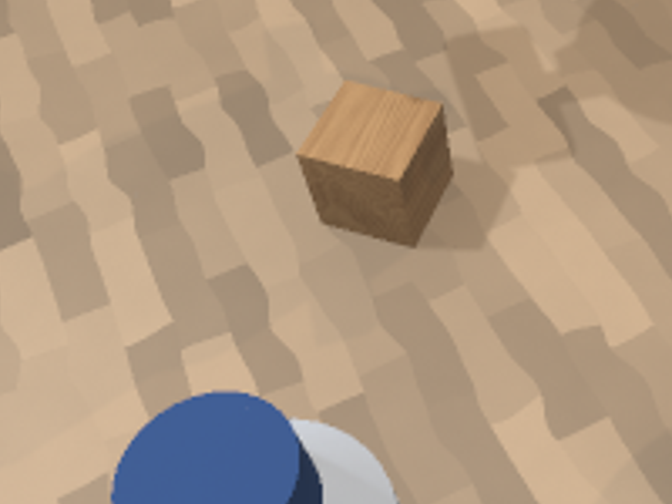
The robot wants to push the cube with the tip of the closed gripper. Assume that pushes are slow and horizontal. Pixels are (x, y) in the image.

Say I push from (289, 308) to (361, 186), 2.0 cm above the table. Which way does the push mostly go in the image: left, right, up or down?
up

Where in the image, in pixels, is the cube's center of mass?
(380, 165)

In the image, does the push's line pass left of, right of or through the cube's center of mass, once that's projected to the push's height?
Through it

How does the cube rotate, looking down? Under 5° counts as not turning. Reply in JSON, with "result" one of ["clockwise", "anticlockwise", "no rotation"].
{"result": "no rotation"}
